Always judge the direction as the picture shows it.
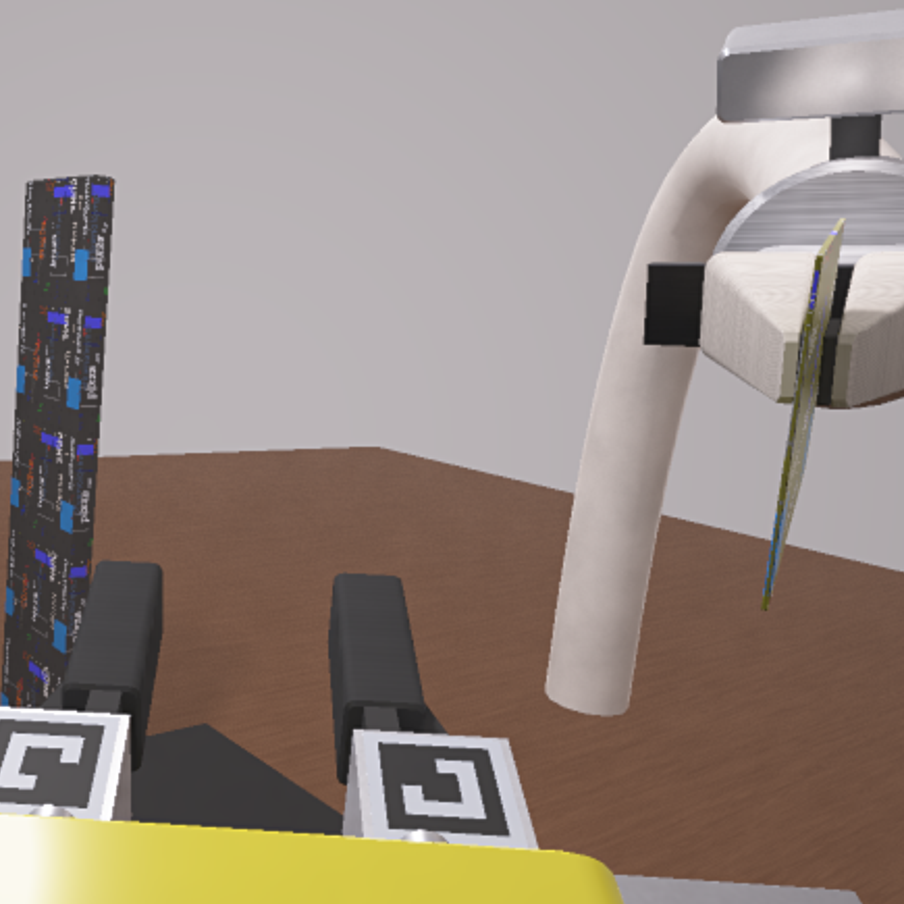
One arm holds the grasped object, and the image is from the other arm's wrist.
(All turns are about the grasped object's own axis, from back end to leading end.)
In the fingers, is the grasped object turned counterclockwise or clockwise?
clockwise
